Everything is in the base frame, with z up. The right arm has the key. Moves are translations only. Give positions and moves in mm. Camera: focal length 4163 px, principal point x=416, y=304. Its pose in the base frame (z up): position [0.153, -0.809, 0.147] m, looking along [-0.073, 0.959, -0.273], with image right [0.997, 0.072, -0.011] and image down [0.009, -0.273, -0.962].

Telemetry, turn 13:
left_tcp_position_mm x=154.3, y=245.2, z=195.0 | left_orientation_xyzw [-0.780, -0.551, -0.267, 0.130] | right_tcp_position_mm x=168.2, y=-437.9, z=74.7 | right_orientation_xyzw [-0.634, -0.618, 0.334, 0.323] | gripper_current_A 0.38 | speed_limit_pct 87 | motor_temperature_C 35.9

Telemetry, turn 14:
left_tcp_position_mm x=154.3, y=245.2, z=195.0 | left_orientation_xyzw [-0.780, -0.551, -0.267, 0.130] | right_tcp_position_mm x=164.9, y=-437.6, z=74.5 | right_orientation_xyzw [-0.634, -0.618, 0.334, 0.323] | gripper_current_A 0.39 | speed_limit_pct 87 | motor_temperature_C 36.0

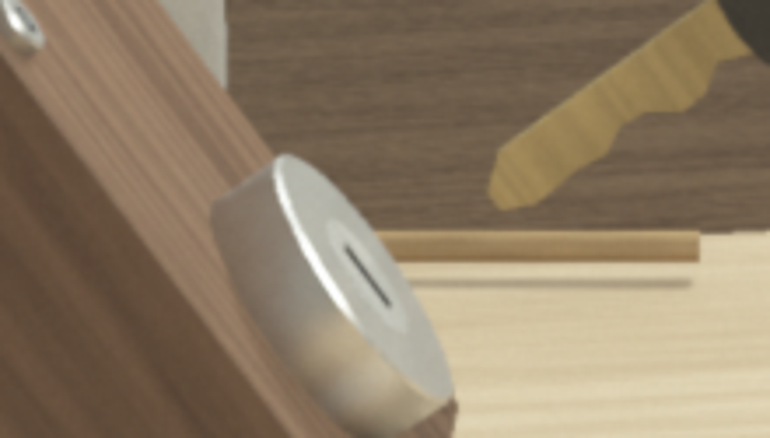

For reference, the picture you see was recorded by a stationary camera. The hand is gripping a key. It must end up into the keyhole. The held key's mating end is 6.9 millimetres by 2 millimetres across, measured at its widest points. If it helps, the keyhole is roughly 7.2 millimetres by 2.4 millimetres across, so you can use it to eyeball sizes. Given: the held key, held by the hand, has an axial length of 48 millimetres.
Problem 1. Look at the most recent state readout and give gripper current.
0.39 A
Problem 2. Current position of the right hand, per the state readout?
x=164.9, y=-437.6, z=74.5
